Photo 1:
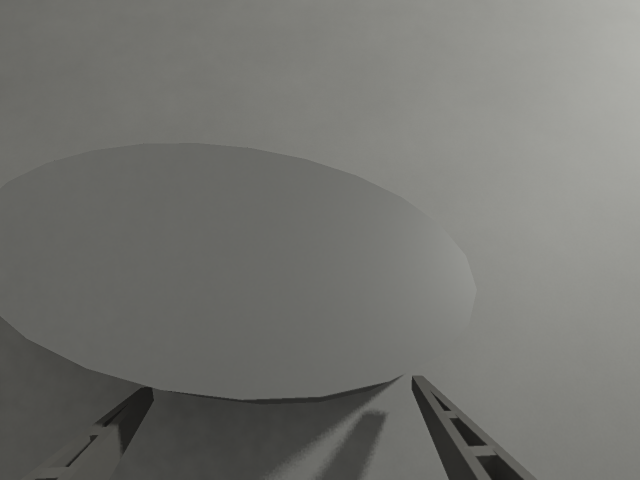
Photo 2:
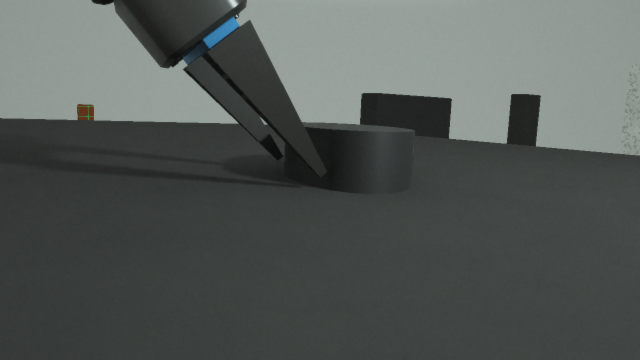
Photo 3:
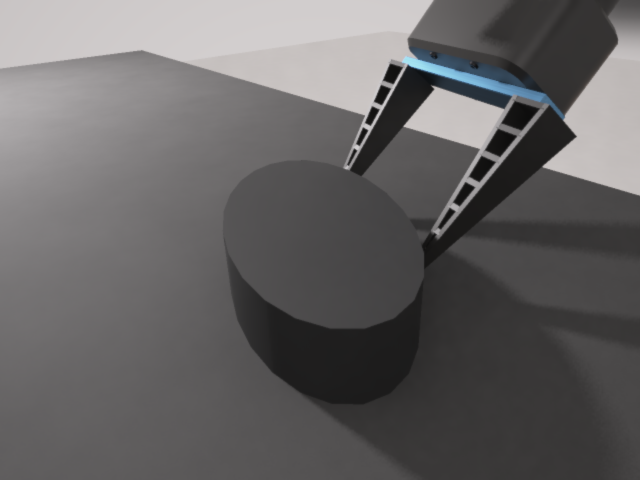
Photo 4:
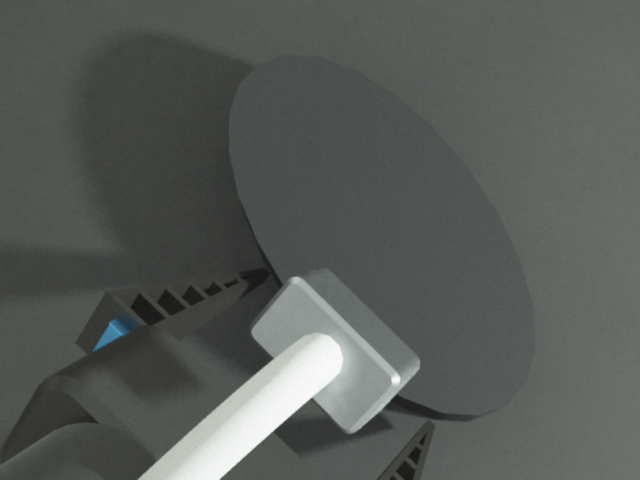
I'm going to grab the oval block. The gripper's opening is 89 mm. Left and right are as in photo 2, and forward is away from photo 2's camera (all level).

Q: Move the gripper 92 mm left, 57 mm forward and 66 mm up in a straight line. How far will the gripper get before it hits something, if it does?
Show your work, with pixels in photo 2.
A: Path of the gripper's tip: (298, 165) to (185, 66)
Height above the table: 10 mm to 76 mm
Nothing is in the way.
Answer: All the way
